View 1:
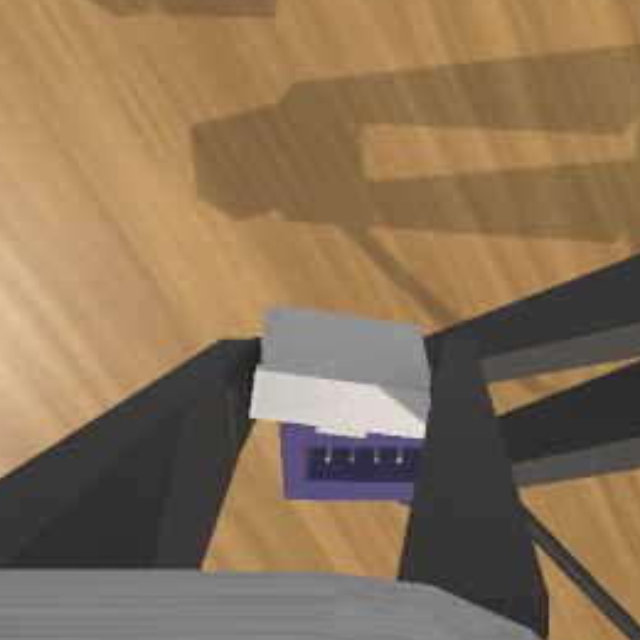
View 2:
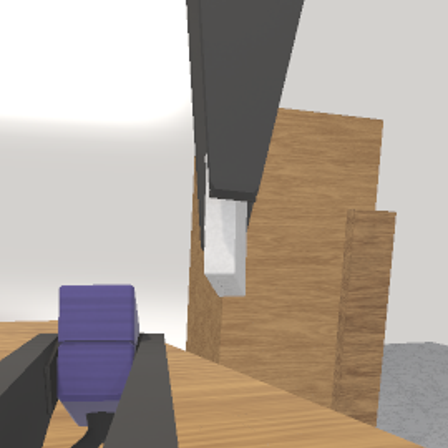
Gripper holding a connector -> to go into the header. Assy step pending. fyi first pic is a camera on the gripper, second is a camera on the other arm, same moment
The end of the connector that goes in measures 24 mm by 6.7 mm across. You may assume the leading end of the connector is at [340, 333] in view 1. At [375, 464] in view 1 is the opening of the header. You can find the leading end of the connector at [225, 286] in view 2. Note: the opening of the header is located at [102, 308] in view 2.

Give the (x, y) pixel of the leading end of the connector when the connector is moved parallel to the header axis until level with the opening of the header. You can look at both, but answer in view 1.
[344, 316]

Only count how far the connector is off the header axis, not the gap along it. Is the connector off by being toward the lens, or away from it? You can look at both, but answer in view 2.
Away from the lens, 4.2 mm.

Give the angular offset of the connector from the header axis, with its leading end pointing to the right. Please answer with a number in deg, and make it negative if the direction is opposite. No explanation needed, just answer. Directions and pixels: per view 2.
-3

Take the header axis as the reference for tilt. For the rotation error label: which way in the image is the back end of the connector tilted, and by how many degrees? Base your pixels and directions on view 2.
Right, 3°

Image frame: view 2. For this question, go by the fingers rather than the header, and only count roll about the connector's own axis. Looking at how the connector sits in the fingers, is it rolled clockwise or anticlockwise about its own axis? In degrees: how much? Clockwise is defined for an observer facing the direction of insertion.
12 deg clockwise

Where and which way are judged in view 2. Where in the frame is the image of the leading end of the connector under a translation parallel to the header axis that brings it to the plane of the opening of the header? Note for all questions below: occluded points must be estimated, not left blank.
[226, 313]

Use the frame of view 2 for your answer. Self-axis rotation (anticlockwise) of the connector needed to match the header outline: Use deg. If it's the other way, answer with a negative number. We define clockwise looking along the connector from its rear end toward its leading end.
11

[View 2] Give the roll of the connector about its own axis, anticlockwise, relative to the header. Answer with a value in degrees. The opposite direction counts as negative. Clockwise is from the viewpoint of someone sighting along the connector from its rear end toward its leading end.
-11

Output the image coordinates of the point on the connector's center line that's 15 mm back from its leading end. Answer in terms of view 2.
[227, 223]

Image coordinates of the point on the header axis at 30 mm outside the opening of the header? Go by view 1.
[361, 565]

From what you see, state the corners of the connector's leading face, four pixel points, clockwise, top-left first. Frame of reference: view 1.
[267, 302], [418, 324], [411, 362], [261, 342]

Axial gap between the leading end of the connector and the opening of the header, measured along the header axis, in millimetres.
6.5 mm

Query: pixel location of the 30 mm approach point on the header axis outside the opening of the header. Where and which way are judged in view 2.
[103, 185]

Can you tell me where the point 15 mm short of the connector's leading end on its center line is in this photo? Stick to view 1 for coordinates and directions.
[343, 371]

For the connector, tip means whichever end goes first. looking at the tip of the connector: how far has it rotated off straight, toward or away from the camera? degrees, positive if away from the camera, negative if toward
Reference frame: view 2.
+7°
